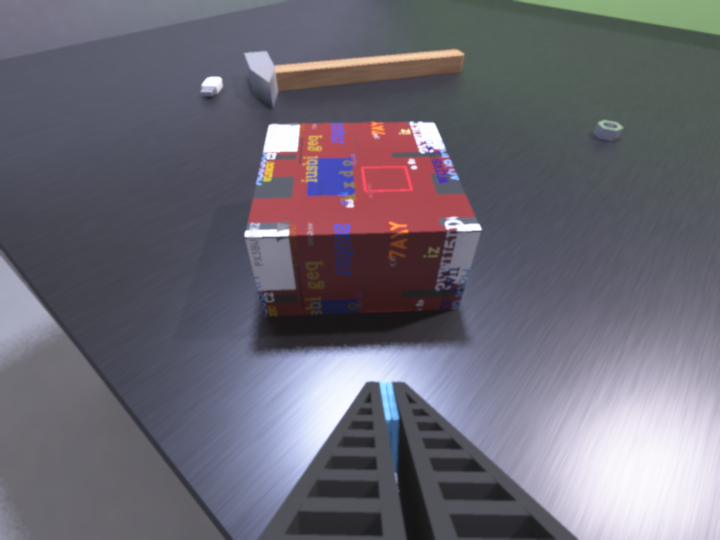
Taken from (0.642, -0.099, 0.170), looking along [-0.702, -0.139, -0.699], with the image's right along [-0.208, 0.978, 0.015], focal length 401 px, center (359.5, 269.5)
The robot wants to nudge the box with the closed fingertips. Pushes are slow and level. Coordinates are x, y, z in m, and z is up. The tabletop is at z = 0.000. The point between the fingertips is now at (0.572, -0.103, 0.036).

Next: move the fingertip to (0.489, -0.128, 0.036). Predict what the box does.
It slides along with almost no turn.
